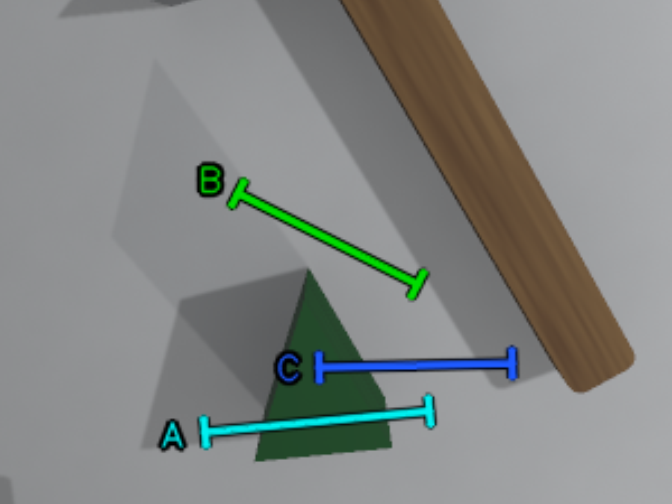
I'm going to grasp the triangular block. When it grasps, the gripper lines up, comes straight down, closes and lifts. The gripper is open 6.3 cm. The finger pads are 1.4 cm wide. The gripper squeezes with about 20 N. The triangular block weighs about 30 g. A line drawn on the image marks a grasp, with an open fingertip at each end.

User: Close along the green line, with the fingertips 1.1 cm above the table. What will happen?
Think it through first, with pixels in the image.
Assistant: Open fingertips: (237, 193) and (417, 284)
Way in: clear.
Between the pads: nothing. They close 0.7 cm to the side of it.
Answer: The fingers miss it, and close on air.
